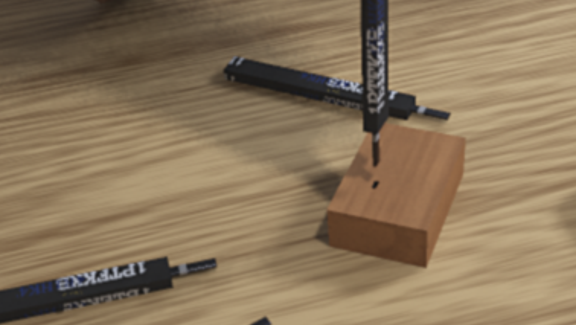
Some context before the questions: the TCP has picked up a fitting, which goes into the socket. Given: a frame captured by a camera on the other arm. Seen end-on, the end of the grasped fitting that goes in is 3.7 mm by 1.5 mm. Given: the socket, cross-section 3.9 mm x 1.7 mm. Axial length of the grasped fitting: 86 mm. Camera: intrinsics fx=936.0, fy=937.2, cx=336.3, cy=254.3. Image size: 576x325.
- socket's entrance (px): x=375, y=184
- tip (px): x=376, y=163
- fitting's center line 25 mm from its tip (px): x=375, y=90
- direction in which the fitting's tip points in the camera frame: [0.03, 0.75, 0.66]
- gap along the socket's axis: 7.2 mm
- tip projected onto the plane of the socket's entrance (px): x=376, y=182
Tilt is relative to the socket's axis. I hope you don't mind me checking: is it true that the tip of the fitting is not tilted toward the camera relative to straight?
No
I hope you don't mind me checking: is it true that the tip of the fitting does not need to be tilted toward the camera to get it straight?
Yes
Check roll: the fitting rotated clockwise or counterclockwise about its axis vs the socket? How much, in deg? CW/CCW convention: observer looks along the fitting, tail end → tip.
Hard to tell from this view: probably between 24° clockwise and 20° counterclockwise. I'd look again from closer, or from another side.
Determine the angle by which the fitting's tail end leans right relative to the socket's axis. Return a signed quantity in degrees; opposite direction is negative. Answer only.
1
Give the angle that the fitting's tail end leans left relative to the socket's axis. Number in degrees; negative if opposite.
-1
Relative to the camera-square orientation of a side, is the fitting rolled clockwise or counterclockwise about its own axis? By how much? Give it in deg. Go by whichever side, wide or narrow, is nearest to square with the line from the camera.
Hard to tell from this view: probably between 55° clockwise and 11° clockwise. I'd look again from closer, or from another side.
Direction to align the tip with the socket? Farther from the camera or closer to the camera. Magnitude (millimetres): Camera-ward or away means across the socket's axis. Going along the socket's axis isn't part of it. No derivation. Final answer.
1.0 mm closer
